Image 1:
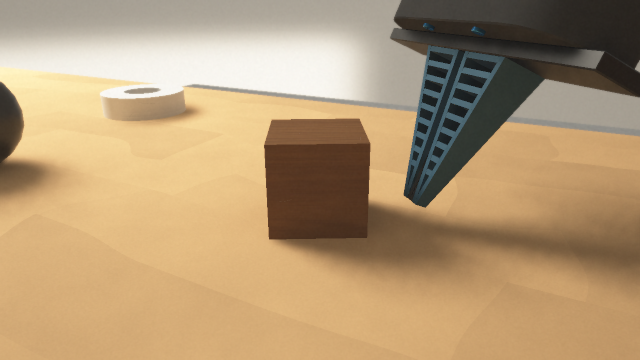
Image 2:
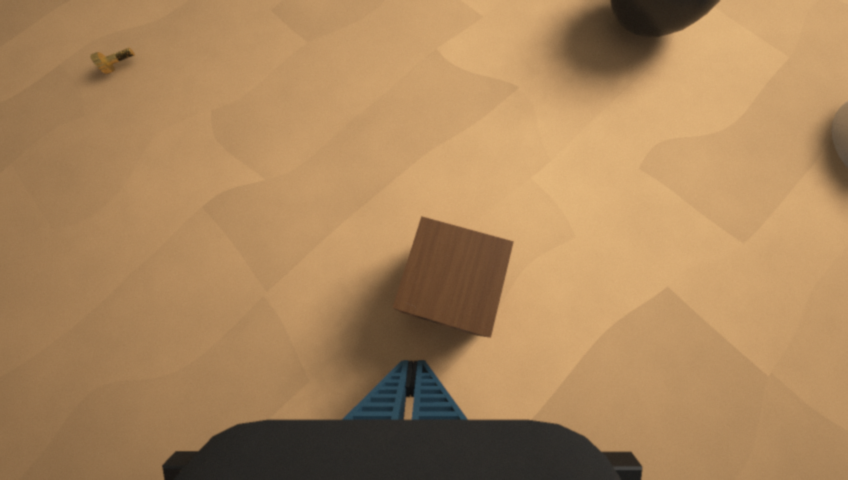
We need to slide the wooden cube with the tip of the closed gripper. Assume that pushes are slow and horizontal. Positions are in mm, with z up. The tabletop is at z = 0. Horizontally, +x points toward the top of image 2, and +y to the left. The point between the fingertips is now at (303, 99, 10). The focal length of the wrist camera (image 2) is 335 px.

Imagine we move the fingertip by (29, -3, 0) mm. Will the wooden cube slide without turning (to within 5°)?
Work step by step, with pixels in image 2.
The push goes from (413, 365) to (419, 303).
In image 2, it goes mostly up.
The center of mass is at (451, 280).
The push's line passes left of the center of mass.
Pushing up, left of the center of mass, turns it clockwise.
Answer: No
